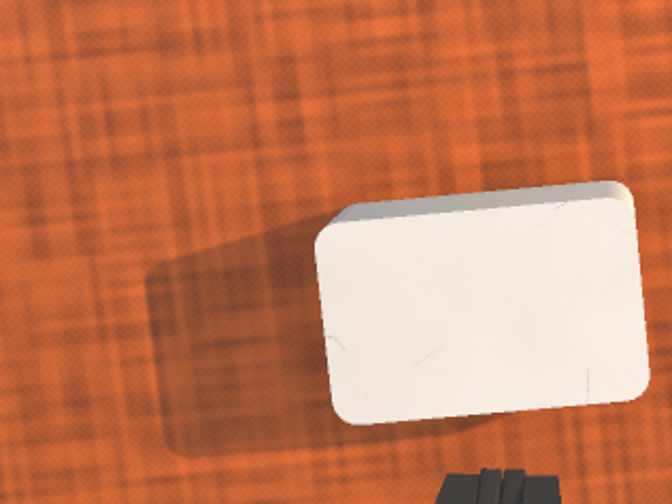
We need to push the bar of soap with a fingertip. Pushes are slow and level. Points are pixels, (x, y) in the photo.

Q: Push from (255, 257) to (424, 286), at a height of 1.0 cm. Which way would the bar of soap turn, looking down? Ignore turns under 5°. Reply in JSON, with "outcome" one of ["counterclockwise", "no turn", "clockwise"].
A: {"outcome": "no turn"}
